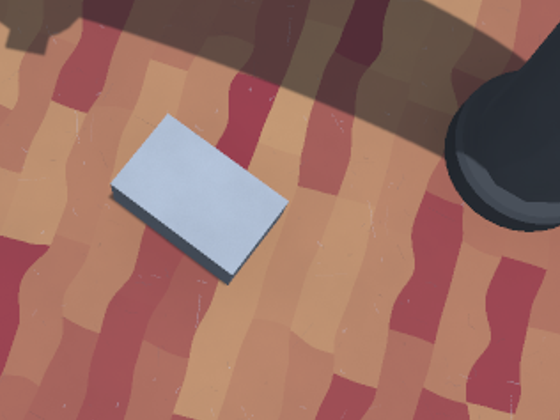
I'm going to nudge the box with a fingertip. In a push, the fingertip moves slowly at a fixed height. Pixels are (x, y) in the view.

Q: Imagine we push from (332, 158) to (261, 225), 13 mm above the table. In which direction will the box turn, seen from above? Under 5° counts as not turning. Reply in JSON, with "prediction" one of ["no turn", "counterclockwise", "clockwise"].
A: {"prediction": "clockwise"}
